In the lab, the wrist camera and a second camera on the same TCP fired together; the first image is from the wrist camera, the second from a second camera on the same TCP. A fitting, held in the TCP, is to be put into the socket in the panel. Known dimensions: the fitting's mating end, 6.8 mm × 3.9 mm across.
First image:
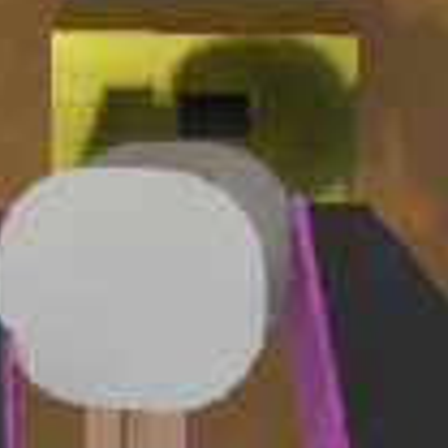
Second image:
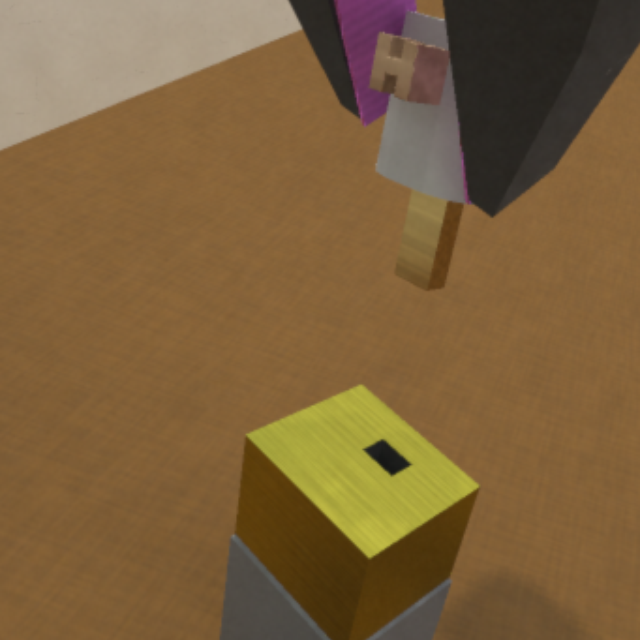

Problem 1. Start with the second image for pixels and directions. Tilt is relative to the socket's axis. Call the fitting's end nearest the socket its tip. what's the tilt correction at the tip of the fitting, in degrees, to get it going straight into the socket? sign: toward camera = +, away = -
-12.4°

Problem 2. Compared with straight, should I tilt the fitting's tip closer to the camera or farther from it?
Farther from the camera.

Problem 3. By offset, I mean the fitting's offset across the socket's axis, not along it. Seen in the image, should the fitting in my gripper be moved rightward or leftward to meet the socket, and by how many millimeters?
Rightward, 2 mm

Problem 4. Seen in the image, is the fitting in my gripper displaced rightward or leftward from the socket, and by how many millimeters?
Leftward, 2 mm

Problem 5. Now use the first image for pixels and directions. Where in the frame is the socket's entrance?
(215, 115)

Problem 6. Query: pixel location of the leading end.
(204, 221)

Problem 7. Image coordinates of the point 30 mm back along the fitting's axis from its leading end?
(144, 273)

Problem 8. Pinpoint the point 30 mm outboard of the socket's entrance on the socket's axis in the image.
(218, 192)

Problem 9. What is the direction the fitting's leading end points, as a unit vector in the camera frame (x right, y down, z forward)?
[0.30, -0.03, 0.95]

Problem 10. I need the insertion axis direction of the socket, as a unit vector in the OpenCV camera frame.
[0.16, -0.19, 0.97]

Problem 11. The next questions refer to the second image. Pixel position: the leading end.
(419, 281)

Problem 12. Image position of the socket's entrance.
(387, 457)

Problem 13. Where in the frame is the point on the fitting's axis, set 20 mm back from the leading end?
(448, 151)

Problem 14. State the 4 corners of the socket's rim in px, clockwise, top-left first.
(362, 449), (383, 438), (412, 464), (391, 476)

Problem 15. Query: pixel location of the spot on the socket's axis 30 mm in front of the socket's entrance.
(421, 317)

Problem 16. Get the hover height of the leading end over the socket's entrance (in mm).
36 mm

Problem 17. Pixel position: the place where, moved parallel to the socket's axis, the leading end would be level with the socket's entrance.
(378, 454)

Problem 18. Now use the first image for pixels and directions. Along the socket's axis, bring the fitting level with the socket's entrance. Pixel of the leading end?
(203, 123)
